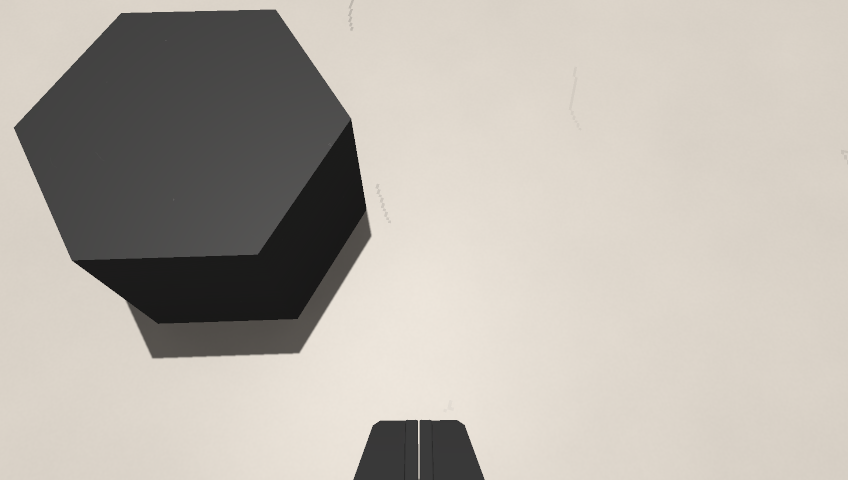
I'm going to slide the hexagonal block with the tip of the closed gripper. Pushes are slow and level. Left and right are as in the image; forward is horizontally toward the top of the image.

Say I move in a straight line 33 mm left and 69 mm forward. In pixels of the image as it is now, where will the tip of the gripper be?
(273, 114)

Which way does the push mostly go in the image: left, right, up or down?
up

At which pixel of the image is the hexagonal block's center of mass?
(214, 174)

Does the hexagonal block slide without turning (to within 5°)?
No.

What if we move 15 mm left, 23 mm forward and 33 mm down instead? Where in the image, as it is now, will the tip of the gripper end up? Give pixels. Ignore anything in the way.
(359, 347)

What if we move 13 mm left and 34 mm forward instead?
(357, 256)
